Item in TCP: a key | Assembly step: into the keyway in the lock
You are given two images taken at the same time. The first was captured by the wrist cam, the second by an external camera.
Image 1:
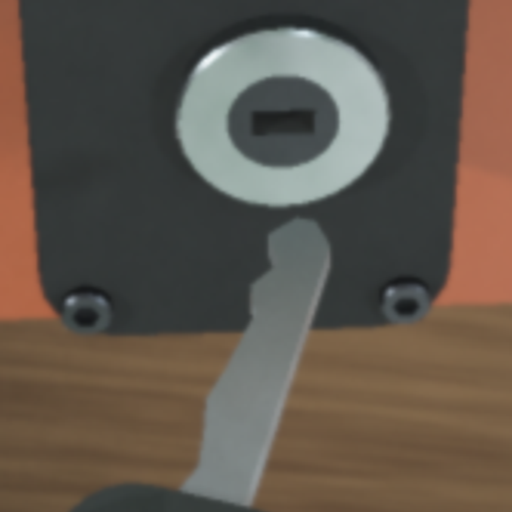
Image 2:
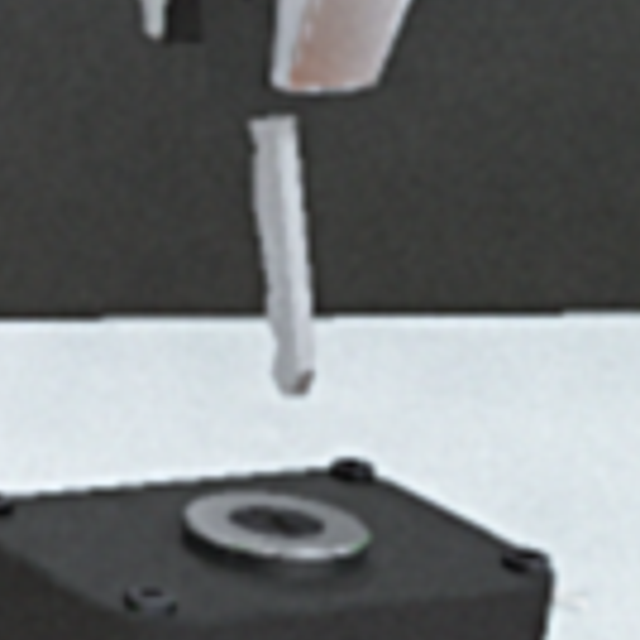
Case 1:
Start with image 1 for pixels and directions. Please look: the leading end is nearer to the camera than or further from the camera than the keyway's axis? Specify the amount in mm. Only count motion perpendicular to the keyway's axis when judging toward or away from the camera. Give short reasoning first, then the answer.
Image 1: leading end at [305, 229], keyway at [283, 122]
Image 2: leading end at [295, 396], keyway at [276, 522]
Let g be the gap along the axis, d the offset away from image 1's camera, and s the offset to the right in image 1
s ≈ 1.3 mm
In image 1 it looks 10.6 mm out along the axis: 0.6 g + 0.8 d - 0.01 s = 10.6
In image 2 it looks 15.4 mm out along the axis: 0.95 g - 0.2 d - 0.22 s = 15.4
Solving: g = 16.7 mm, d = 0.8 mm
=> further, 0.8 mm
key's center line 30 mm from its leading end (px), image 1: [218, 474]
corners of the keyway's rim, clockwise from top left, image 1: [251, 110], [315, 109], [314, 133], [251, 135]
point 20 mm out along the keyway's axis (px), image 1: [293, 247]
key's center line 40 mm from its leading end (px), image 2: [265, 66]
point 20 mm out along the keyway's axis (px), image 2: [296, 366]
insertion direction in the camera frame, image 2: [-0.09, 0.93, 0.35]
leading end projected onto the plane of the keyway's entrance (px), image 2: [278, 526]
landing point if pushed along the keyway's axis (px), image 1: [296, 127]
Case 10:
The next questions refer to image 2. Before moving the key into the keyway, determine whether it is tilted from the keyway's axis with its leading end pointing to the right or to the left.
right
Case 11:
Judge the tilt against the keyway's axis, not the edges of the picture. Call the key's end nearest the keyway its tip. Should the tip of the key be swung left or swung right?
It should be swung left.
